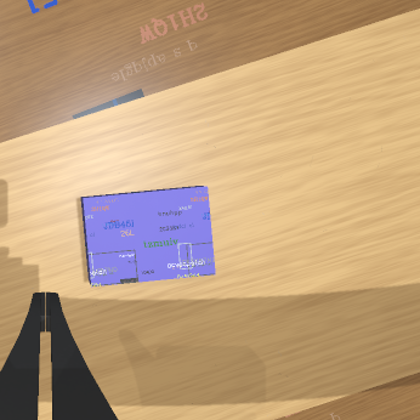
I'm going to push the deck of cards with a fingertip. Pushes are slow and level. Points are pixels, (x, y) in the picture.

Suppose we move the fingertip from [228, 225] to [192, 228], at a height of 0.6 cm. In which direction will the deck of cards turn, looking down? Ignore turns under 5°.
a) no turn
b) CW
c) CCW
a
